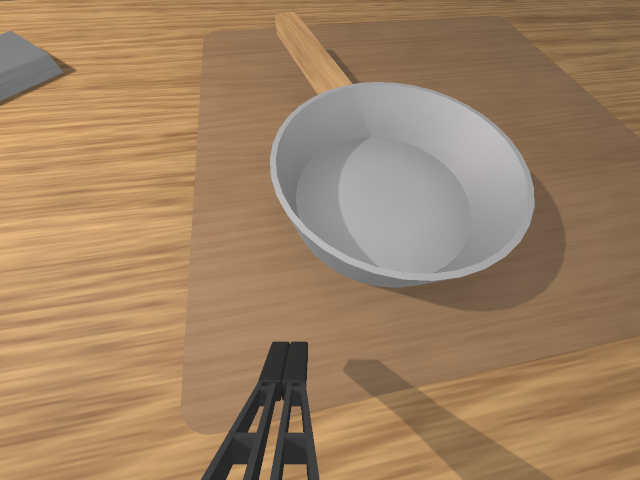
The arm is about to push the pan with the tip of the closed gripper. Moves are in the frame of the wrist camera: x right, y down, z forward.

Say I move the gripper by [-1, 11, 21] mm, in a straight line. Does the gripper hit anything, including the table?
No

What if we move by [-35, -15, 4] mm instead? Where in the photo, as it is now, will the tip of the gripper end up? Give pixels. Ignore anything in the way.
[214, 312]

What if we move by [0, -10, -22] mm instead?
[282, 349]

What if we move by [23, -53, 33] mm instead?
[337, 230]
